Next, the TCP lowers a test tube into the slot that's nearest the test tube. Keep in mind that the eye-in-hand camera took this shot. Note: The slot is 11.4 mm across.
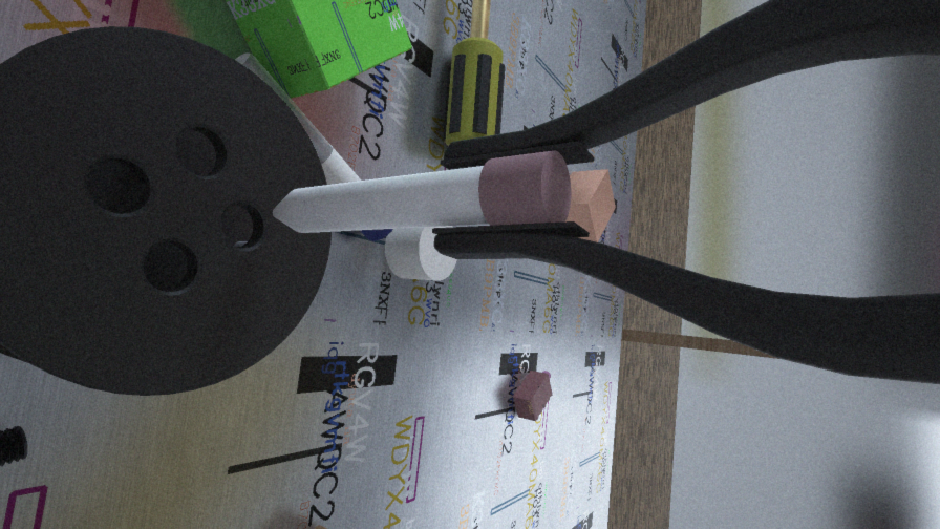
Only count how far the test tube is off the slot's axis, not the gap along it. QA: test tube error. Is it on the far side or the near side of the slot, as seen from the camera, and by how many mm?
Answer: Far side, 5 mm

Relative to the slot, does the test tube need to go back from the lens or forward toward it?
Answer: Forward toward the lens, 5 mm.

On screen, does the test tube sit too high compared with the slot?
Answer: Yes

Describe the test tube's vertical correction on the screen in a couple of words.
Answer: Move it down

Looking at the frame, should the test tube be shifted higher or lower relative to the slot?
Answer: Lower

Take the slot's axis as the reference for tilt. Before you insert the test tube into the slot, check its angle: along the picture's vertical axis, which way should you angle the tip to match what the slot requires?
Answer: Up

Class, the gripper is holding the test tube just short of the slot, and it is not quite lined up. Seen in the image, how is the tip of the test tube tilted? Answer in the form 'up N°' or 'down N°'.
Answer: down 2°
